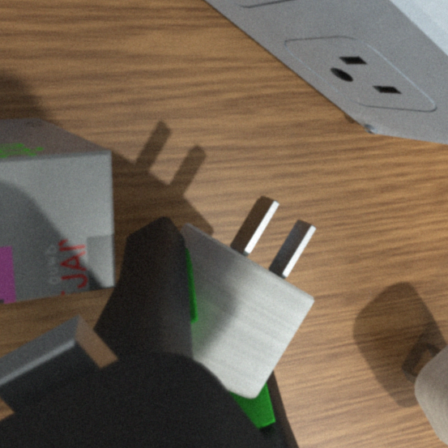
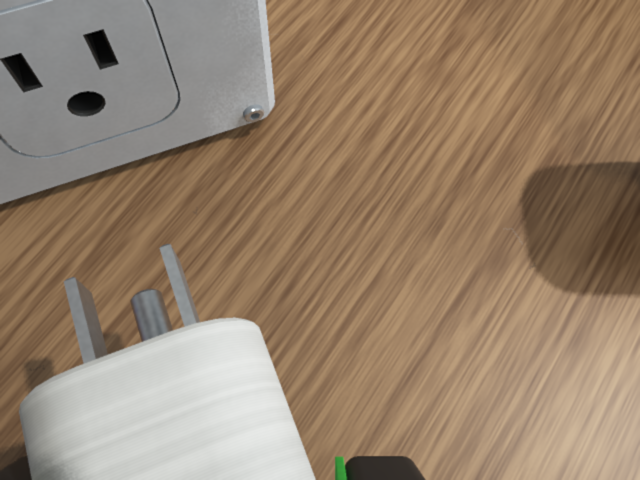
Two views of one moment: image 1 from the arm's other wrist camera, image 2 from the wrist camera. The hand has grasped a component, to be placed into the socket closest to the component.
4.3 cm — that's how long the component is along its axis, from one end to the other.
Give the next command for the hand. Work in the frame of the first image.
It's lined up and straight, so slide it straight in.
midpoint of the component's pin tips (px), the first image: [278, 206]
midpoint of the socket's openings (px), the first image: [356, 75]
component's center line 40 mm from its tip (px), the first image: [196, 342]
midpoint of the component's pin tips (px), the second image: [134, 281]
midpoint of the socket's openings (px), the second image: [74, 82]
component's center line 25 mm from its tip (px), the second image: [185, 453]
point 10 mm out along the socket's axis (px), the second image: [87, 129]
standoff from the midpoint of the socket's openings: 37.9 mm
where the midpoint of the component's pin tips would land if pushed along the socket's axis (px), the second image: [76, 82]
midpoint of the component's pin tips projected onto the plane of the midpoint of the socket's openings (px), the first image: [356, 75]
